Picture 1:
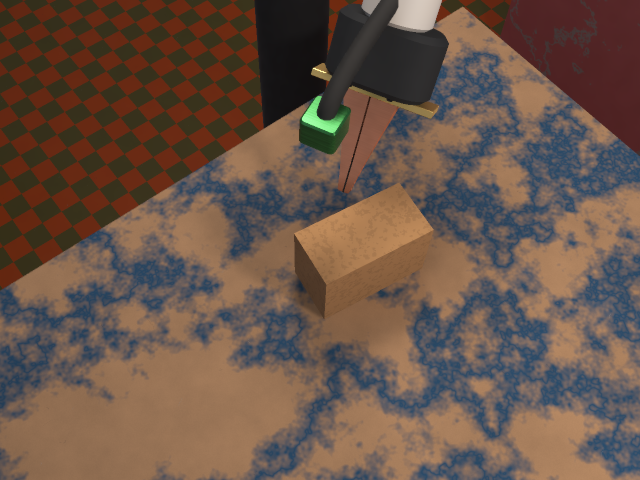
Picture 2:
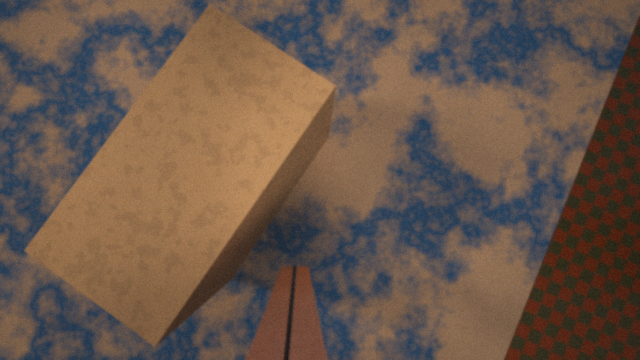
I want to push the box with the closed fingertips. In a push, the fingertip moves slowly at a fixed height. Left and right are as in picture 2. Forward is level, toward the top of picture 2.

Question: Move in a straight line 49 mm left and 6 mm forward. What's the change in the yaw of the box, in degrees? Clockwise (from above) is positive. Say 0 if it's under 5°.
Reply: 23

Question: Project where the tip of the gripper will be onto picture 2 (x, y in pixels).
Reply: (167, 254)

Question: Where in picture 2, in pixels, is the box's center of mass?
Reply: (223, 176)

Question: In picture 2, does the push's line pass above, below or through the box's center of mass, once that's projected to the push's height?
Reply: Below it

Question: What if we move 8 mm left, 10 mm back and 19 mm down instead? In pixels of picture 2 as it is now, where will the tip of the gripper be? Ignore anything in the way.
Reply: (281, 283)

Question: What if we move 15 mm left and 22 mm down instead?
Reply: (268, 258)

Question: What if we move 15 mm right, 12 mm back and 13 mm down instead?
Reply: (333, 292)

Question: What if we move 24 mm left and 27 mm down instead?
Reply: (251, 256)
